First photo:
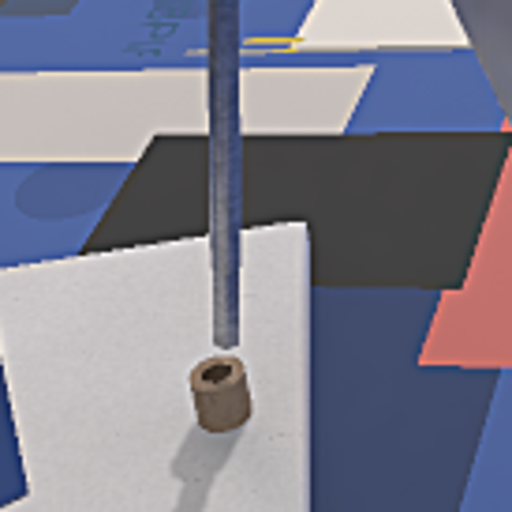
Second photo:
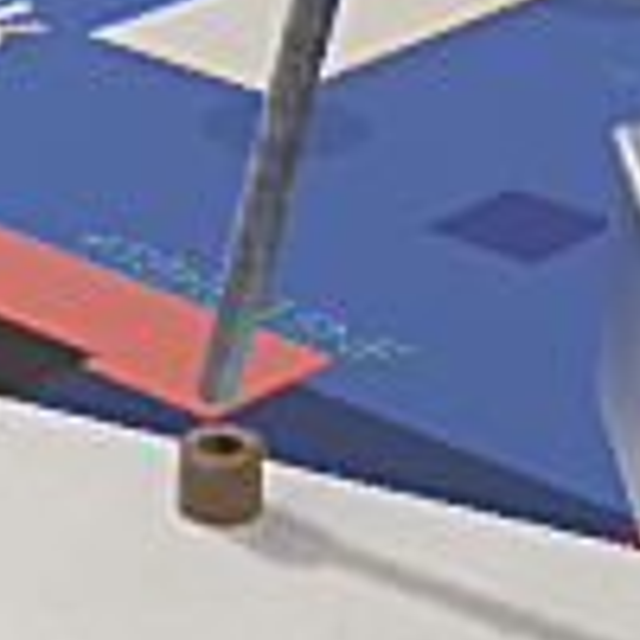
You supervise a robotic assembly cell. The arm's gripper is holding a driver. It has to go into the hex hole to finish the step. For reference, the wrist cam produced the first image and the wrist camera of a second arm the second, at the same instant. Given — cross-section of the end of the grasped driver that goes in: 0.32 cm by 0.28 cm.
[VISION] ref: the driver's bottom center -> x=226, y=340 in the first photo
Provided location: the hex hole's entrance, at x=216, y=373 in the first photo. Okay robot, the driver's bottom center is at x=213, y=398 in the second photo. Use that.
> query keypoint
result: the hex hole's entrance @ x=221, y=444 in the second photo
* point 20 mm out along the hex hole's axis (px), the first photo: x=180, y=203
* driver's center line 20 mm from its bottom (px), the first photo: x=224, y=184
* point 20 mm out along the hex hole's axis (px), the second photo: x=231, y=179
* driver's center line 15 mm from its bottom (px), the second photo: x=264, y=198
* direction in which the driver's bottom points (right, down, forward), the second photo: [-0.23, 0.94, 0.25]
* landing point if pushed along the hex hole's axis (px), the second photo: x=212, y=431
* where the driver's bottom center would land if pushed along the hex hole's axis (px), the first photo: x=231, y=362

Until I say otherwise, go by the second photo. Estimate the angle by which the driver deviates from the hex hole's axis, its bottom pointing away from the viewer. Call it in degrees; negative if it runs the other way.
-7

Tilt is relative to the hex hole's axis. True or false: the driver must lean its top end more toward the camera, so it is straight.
True

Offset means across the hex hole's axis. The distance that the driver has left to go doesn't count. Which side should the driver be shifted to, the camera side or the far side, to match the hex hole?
The camera side, 1.9 mm.

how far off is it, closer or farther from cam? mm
farther, 1.9 mm

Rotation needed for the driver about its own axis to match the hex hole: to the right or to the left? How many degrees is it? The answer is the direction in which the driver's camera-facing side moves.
Hard to tell from this view: somewhere between 18° left and 15° right. I'd look again from closer, or from another side.

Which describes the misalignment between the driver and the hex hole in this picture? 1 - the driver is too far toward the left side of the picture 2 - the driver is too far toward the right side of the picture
1

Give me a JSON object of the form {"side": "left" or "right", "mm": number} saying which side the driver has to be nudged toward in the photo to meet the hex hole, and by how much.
{"side": "right", "mm": 0.7}

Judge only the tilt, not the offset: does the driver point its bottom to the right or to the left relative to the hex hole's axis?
left

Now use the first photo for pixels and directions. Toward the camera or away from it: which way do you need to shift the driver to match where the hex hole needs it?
Toward

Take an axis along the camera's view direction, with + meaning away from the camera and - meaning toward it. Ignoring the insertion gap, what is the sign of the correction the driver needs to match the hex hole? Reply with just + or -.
-
